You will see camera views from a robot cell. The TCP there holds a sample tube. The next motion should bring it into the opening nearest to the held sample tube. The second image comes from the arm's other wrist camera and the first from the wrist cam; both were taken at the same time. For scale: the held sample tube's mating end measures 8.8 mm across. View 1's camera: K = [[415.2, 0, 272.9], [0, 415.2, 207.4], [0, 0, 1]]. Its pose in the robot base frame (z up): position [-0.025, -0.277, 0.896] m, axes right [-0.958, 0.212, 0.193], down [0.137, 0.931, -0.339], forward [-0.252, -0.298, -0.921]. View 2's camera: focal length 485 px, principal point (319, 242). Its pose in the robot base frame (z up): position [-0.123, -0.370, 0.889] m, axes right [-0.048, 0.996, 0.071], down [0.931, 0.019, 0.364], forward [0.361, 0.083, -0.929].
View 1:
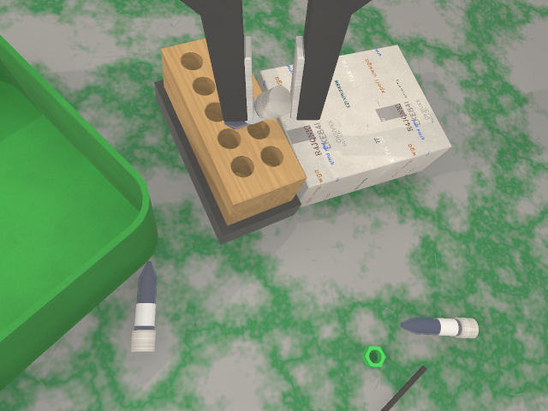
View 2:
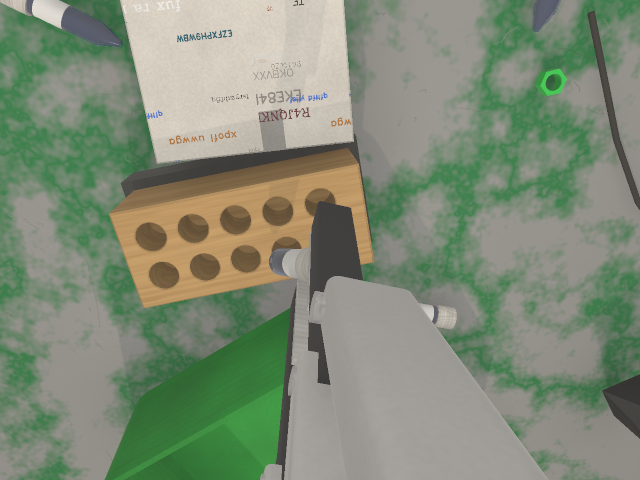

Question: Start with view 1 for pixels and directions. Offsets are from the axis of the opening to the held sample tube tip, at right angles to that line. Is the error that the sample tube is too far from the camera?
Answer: Yes
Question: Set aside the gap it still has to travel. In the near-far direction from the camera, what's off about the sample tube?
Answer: It's too far from the camera.
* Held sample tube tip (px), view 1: (226, 122)
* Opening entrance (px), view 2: (286, 251)
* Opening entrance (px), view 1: (229, 138)
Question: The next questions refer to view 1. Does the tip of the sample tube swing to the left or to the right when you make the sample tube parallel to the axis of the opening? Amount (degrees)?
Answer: Right, 25.9°
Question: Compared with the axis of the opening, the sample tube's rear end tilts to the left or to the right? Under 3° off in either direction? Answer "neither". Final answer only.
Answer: Right
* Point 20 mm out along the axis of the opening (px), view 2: (287, 275)
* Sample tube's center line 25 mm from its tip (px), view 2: (302, 264)
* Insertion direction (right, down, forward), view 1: [-0.19, 0.34, 0.92]
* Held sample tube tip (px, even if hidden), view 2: (273, 260)
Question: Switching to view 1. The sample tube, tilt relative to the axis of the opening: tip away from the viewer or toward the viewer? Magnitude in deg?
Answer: Away, 13.7°
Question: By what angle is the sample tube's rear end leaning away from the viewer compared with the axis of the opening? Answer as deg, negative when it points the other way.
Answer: -13.7
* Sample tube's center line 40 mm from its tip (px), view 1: (279, 101)
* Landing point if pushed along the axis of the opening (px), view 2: (273, 254)
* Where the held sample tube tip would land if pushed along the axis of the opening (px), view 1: (225, 129)
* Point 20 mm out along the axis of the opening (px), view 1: (234, 113)
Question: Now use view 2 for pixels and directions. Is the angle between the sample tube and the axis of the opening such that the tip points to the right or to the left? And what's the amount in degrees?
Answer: Left, 20.4°
